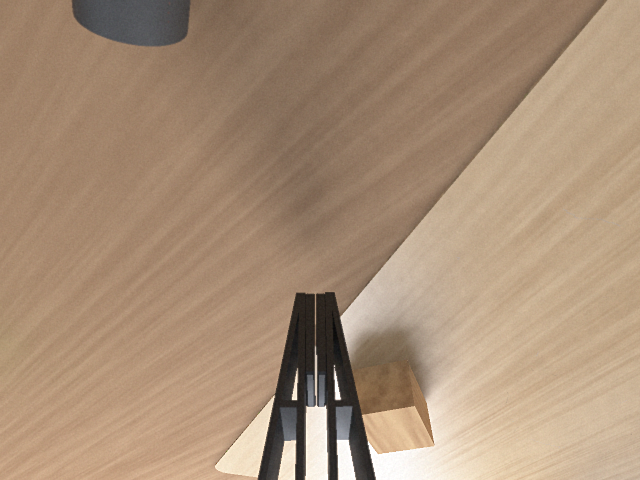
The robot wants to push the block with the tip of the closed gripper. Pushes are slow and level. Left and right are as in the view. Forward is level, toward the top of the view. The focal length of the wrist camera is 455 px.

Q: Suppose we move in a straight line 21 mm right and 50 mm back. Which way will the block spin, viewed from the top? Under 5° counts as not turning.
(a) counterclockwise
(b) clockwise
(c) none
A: c

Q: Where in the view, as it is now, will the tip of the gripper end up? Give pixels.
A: (379, 400)

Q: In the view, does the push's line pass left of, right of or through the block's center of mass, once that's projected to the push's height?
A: Through it

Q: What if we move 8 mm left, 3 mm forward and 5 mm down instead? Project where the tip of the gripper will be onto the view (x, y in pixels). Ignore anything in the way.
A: (286, 291)

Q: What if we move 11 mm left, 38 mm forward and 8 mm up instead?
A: (255, 225)

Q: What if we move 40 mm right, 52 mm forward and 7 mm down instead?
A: (524, 112)

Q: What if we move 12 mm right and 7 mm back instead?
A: (360, 327)

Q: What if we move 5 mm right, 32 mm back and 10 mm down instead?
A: (330, 344)
